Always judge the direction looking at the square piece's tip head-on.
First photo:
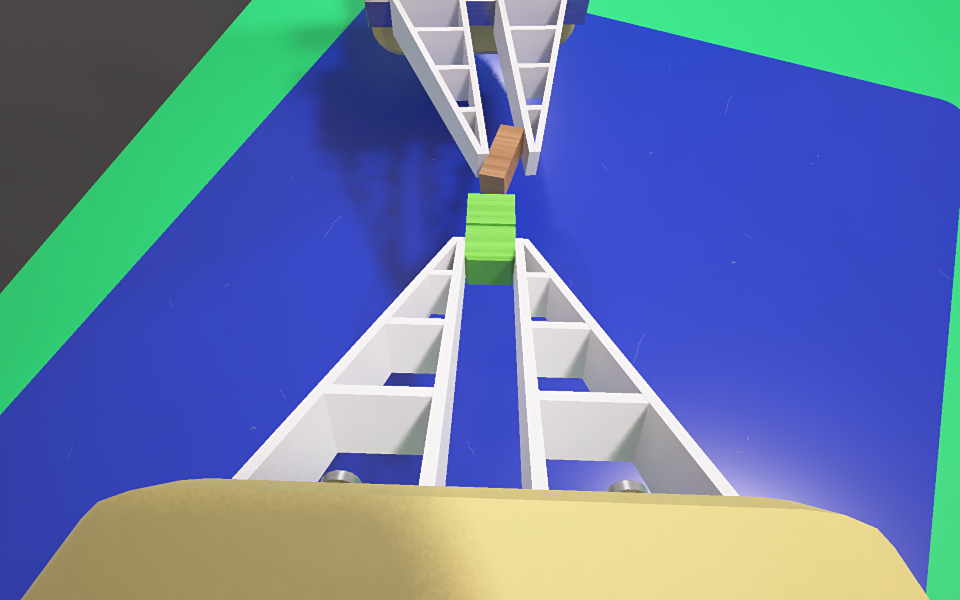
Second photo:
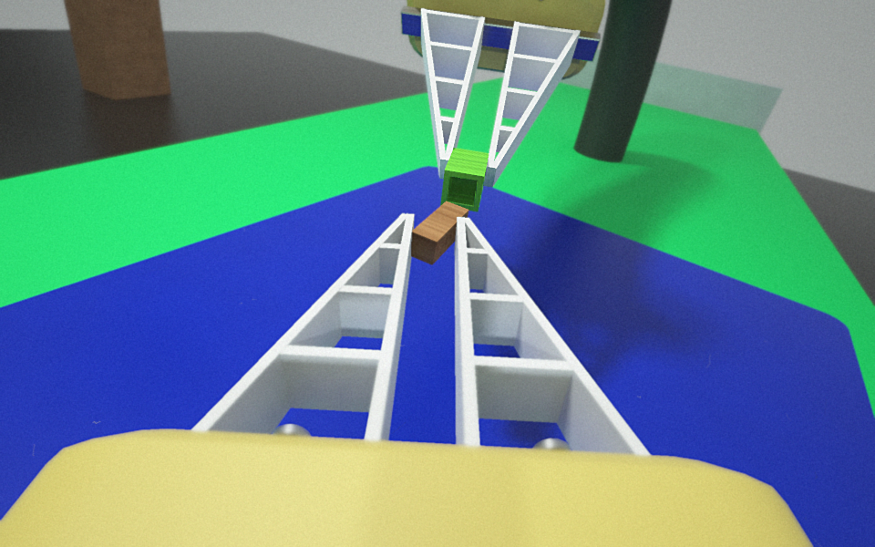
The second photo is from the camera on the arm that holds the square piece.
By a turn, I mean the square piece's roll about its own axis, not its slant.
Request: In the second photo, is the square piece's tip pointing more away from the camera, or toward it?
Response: away
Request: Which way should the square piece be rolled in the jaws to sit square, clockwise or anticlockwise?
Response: clockwise
